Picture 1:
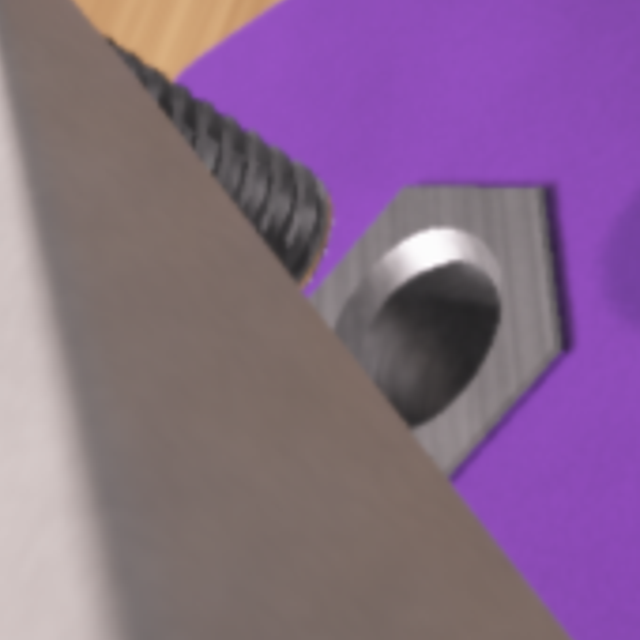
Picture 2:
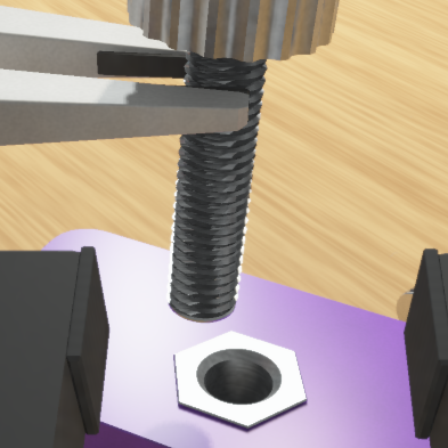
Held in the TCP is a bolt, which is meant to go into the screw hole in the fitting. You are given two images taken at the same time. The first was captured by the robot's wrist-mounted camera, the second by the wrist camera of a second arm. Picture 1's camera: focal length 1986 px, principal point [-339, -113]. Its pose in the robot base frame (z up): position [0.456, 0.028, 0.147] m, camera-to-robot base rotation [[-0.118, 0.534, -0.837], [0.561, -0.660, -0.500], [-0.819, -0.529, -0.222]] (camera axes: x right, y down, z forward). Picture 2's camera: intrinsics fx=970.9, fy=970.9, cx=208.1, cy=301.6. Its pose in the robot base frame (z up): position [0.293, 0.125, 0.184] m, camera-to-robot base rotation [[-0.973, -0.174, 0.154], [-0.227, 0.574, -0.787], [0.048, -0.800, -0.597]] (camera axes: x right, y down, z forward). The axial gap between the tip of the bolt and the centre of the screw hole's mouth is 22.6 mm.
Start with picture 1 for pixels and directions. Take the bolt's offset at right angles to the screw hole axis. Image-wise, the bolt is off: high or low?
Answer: Low

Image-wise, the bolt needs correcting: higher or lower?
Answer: Higher

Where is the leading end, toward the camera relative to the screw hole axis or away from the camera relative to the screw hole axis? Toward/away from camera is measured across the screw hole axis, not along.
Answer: toward

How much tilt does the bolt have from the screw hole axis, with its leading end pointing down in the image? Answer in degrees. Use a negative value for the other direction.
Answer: 0

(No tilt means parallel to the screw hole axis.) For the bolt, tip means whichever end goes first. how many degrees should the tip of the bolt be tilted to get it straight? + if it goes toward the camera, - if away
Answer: -2°

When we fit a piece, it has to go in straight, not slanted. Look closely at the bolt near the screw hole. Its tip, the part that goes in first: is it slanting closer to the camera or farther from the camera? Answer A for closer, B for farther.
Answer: A
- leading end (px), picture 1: [269, 255]
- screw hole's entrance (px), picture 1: [410, 331]
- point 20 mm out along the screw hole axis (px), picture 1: [243, 223]
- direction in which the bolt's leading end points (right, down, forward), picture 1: [0.83, 0.53, 0.18]
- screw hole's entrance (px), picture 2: [239, 375]
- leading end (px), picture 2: [201, 303]
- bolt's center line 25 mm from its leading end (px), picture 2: [211, 207]
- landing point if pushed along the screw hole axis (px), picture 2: [197, 379]
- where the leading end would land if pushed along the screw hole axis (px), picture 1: [468, 384]

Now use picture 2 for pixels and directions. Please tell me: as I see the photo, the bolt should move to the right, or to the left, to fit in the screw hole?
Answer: To the right

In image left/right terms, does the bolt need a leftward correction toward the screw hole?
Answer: No

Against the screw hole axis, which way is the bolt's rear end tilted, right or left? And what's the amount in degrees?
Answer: 2 deg right

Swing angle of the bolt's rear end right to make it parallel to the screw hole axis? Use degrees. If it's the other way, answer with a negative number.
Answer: -2
